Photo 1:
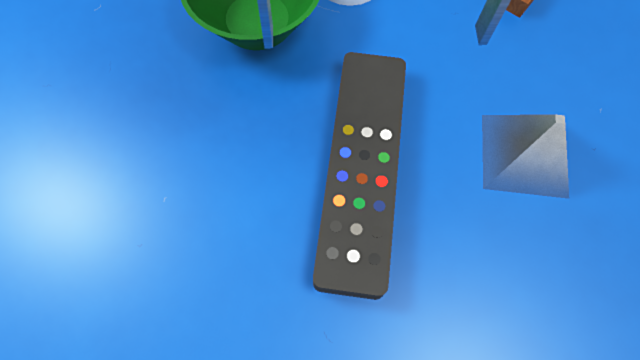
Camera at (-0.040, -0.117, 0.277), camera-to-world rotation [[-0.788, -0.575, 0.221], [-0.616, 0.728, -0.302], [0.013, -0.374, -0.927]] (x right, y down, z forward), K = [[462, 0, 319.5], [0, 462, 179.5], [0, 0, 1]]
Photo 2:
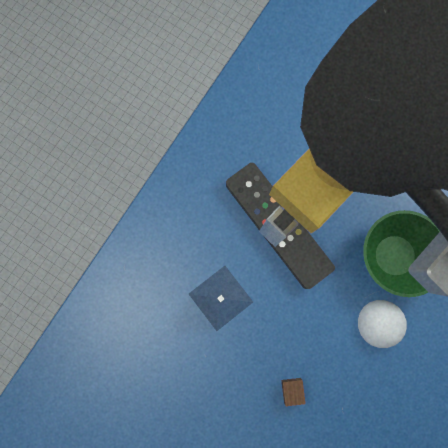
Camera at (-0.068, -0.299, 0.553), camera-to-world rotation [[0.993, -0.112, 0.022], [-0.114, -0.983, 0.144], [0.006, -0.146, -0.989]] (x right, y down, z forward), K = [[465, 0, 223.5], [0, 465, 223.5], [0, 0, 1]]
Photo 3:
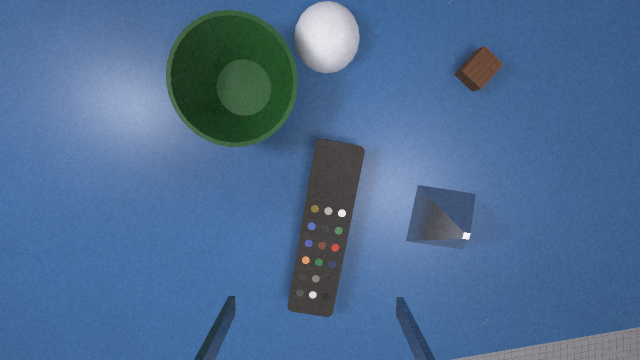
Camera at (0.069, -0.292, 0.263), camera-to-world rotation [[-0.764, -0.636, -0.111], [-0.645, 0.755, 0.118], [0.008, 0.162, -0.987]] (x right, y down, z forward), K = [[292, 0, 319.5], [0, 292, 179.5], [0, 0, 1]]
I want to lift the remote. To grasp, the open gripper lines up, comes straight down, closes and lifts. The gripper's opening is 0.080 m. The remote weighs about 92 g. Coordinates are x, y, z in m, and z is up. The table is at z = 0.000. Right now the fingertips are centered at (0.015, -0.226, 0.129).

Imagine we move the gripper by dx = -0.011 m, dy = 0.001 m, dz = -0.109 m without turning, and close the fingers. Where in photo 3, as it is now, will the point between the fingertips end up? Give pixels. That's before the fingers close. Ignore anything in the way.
(325, 240)

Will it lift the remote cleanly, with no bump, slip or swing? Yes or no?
No

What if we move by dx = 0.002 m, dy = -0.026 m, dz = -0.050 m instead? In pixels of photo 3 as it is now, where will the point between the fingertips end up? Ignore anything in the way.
(338, 231)

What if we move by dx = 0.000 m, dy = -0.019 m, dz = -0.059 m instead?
(334, 235)

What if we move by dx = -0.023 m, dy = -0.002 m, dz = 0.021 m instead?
(358, 359)

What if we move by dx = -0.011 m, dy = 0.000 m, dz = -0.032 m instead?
(330, 284)

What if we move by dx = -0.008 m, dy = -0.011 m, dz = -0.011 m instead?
(341, 287)

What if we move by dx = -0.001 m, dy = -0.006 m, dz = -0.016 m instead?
(325, 280)

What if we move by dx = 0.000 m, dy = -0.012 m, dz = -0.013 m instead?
(330, 275)

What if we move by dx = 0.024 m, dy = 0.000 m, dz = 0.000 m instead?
(278, 275)
